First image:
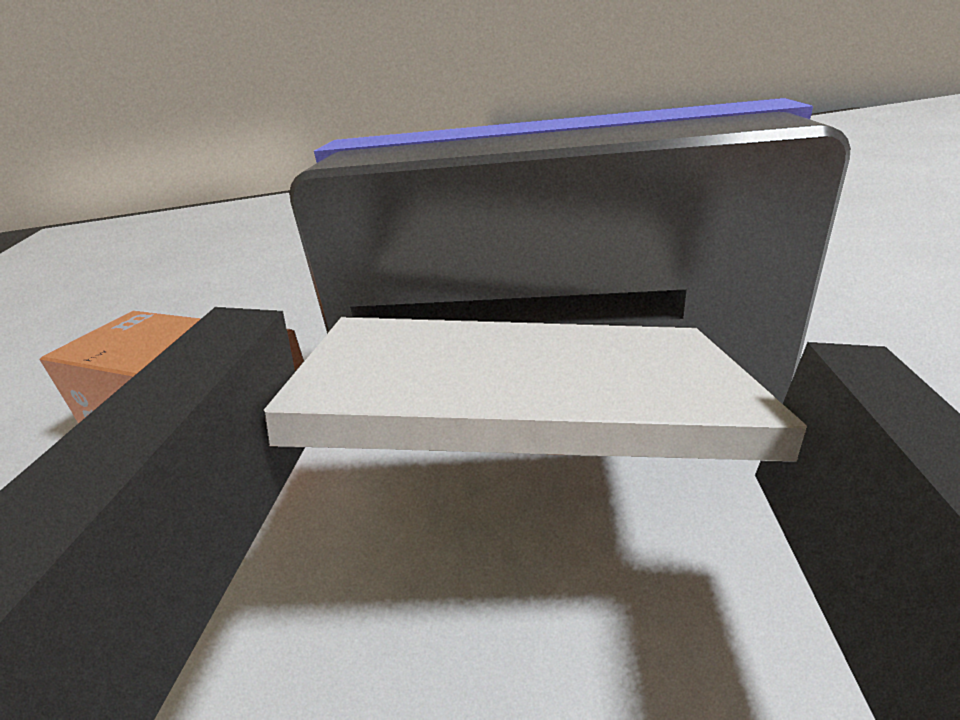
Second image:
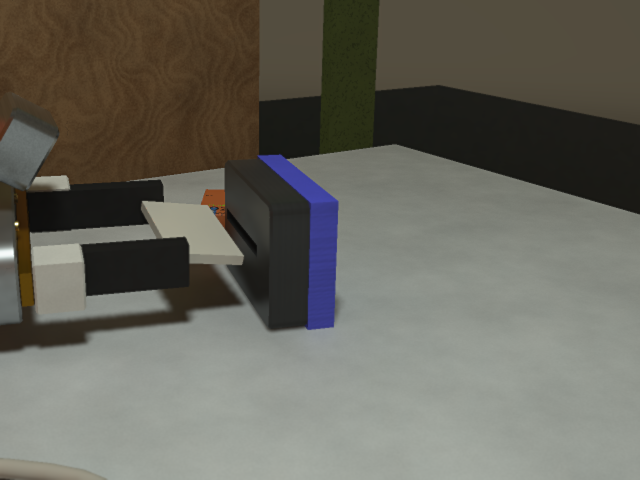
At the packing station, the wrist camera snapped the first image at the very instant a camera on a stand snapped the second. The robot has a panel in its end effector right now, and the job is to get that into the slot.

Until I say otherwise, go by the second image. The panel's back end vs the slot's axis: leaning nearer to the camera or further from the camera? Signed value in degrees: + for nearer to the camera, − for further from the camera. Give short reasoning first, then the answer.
If it were straight, the panel would be seen about 78° from end-on
It's seen about 70° from end-on
Its back end leans 78 - 70 = 8° nearer to the camera, so its leading end points further from the camera
=> +8

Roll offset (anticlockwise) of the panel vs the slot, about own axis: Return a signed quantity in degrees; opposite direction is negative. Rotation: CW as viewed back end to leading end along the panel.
-7

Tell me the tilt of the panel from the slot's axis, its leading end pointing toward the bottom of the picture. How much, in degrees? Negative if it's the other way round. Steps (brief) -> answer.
Leading end at [224, 233]
30 mm back along its center line: [169, 230]
If it were straight, that would be at [167, 237]
The difference has a component of 6.9 px toward the top of the picture
At about 1.94 px/mm, that's 6.9 / 1.94 = 3.6 mm
Its back end leans asin(3.6 / 30) = 7° that way, so its leading end points toward the bottom of the picture
=> +7

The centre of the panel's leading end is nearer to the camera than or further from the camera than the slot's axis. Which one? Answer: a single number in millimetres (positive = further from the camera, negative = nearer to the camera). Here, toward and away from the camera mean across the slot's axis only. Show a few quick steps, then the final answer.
The second image: leading end at [224, 233], slot at [241, 231]
The first image: leading end at [518, 335], slot at [512, 312]
Let g be the gap along the axis, d the offset away from the second image's camera, and s the offset downward in the second image
s ≈ 0.5 mm
In the second image it looks 9.0 mm out along the axis: 0.97 g + 0.22 d = 9.0
In the first image it looks 1.4 mm across the axis (right is positive): -0.89 d + 0.45 s = 1.4
Solving: g = 9.6 mm, d = -1.3 mm
=> -1.3

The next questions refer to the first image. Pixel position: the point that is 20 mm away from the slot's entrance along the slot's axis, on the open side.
[508, 365]

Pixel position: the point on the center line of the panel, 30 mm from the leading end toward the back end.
[530, 409]

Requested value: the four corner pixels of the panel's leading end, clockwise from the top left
[341, 317], [695, 328], [691, 353], [343, 342]

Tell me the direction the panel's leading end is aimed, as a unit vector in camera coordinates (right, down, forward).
[0.01, -0.38, 0.93]

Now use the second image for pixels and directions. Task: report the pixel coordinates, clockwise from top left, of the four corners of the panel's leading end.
[208, 205], [244, 256], [242, 265], [206, 213]

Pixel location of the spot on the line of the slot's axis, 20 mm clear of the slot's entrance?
[204, 233]

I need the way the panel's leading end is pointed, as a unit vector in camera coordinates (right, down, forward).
[0.90, 0.05, 0.44]

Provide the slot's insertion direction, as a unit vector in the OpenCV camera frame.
[0.95, -0.08, 0.31]

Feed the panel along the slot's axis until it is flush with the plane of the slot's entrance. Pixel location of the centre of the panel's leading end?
[241, 232]

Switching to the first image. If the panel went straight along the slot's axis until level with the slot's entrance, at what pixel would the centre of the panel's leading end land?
[519, 312]

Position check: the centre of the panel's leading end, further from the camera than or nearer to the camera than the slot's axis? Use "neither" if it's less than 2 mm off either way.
neither

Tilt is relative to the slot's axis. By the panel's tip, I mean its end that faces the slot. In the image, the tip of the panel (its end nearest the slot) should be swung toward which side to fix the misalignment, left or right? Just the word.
right

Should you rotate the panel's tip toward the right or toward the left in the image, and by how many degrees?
Toward the right, 4°
